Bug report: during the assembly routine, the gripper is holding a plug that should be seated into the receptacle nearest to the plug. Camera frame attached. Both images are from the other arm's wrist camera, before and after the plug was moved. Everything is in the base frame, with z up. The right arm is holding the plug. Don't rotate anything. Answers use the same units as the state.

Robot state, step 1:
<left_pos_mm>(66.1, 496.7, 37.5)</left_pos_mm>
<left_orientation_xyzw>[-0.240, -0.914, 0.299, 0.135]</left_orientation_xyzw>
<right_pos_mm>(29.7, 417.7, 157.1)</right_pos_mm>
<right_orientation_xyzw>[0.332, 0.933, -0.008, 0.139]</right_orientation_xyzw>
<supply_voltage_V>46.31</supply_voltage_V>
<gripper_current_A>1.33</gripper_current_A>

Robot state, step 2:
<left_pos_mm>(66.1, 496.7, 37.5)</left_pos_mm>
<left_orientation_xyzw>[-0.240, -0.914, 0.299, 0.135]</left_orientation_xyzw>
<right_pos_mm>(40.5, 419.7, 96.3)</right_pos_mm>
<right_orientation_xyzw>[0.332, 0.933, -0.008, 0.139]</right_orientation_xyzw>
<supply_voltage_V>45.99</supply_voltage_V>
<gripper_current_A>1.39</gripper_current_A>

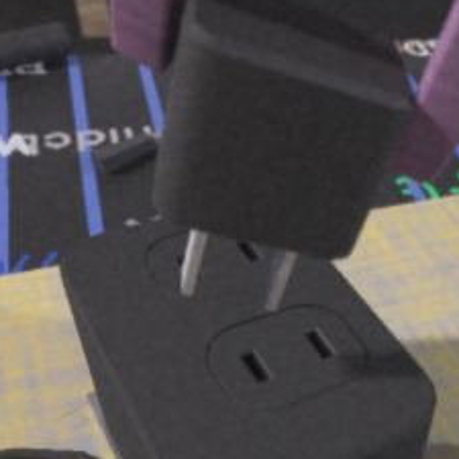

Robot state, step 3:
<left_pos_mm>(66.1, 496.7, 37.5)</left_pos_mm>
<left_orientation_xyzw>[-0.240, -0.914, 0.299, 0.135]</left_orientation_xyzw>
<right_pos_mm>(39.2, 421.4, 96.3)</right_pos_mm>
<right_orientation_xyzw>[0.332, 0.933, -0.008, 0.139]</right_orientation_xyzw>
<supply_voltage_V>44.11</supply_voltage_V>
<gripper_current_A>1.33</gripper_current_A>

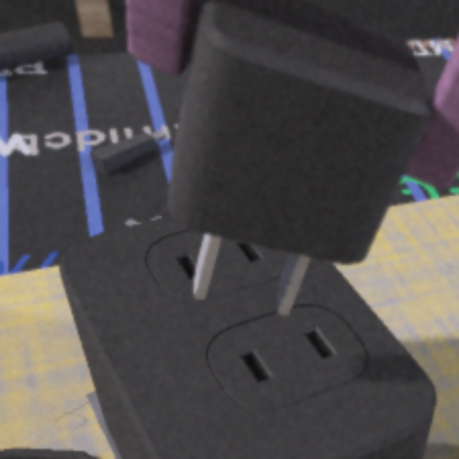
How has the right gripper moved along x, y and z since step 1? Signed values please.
(9.5, 3.7, -60.8)
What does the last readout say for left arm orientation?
[-0.240, -0.914, 0.299, 0.135]
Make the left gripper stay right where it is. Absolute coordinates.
(66.1, 496.7, 37.5)
